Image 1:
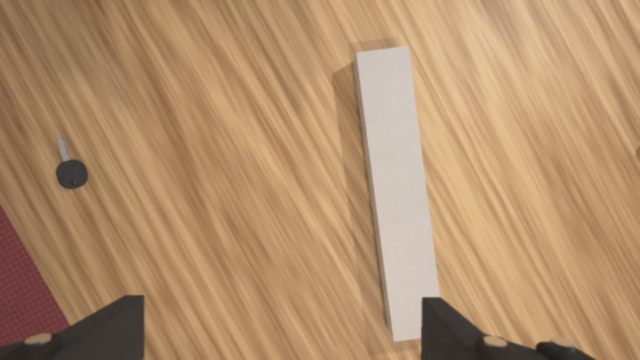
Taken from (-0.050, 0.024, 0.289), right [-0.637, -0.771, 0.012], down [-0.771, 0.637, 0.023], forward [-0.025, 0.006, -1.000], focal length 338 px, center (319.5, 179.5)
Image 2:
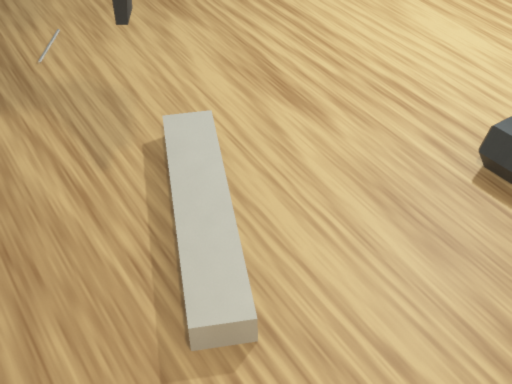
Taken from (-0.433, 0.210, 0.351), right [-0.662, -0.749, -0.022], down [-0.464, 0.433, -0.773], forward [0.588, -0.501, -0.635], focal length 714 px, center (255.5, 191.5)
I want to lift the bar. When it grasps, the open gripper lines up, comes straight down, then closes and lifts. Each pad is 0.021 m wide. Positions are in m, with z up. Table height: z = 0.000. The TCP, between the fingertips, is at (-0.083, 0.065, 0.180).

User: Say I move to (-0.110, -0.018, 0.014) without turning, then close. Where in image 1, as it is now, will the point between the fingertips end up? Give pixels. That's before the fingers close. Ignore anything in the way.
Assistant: (402, 195)

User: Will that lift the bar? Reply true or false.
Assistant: true

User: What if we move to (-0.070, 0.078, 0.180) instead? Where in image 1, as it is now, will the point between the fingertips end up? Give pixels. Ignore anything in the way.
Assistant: (226, 322)
